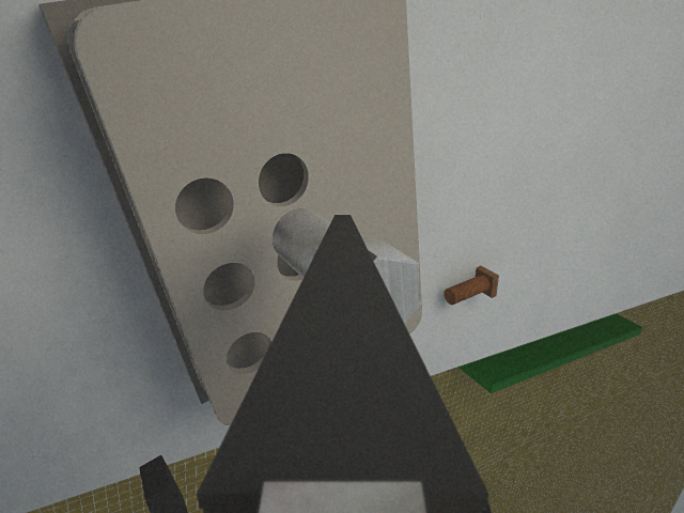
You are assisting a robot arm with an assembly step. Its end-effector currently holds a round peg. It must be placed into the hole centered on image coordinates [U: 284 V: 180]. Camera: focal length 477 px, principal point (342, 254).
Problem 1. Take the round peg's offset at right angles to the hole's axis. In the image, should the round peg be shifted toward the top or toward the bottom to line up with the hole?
Toward the top
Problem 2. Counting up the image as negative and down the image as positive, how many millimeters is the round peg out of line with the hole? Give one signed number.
+11 mm
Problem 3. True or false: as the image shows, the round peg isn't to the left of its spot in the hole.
False
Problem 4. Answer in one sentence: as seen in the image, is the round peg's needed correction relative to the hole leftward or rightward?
Its needed correction is rightward.
